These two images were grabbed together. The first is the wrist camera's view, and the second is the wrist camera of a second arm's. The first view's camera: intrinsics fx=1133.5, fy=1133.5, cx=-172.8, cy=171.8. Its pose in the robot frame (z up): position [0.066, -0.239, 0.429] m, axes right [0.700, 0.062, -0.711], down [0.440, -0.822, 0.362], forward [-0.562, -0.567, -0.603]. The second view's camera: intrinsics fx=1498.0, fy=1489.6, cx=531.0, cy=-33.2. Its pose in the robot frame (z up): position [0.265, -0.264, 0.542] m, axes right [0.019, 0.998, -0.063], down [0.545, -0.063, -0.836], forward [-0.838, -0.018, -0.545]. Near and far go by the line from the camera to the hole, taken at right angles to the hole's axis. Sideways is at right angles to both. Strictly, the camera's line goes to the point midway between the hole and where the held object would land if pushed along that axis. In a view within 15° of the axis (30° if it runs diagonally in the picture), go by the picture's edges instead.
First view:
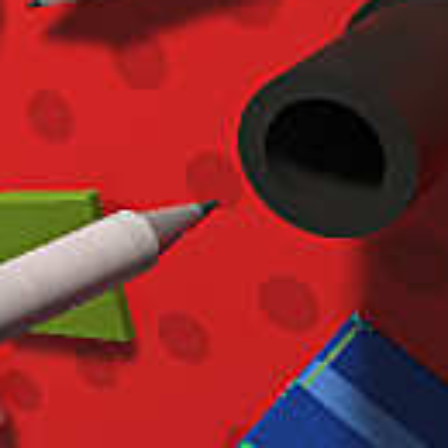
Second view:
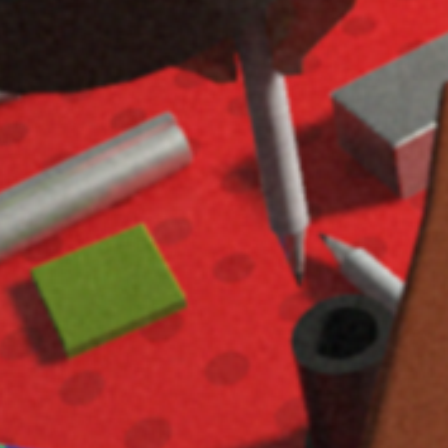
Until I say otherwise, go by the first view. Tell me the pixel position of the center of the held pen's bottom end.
(216, 202)

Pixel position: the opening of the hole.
(322, 155)

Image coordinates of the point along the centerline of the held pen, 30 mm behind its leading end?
(56, 277)

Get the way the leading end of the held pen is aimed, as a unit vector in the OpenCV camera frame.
[0.83, -0.30, 0.48]

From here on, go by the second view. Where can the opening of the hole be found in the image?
(343, 332)

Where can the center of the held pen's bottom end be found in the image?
(299, 285)

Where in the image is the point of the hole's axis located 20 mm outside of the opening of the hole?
(331, 268)

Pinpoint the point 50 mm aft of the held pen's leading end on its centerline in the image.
(264, 91)

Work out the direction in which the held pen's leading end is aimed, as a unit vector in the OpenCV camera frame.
[0.09, 0.92, 0.39]

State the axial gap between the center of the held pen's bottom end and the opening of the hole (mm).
6.3 mm

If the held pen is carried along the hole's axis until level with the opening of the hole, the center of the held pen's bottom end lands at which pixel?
(303, 305)

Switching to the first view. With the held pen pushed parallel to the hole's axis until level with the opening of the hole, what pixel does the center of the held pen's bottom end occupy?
(238, 185)

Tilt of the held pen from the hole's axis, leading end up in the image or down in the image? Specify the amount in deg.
down, 8 degrees

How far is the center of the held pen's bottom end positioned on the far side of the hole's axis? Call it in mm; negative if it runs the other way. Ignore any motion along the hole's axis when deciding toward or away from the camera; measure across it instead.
+13.0

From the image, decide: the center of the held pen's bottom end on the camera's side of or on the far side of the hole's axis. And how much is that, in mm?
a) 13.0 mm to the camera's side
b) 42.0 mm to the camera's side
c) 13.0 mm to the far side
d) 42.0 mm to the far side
c

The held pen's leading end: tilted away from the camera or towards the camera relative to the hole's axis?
towards

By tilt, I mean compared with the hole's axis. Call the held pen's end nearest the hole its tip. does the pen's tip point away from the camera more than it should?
no

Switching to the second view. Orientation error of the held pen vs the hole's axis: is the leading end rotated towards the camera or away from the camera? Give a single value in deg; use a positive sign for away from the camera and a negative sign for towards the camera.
-10

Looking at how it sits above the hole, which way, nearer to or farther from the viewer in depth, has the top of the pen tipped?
Away from the viewer

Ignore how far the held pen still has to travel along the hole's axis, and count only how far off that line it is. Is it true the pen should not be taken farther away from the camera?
Yes

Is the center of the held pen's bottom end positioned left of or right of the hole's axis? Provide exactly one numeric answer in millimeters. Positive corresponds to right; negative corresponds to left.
-7.5
